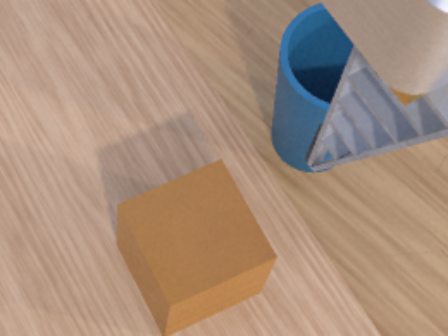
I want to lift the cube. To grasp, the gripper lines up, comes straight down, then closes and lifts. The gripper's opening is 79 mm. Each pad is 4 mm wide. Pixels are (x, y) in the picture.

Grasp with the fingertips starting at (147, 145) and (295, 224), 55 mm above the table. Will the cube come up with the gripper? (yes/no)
no
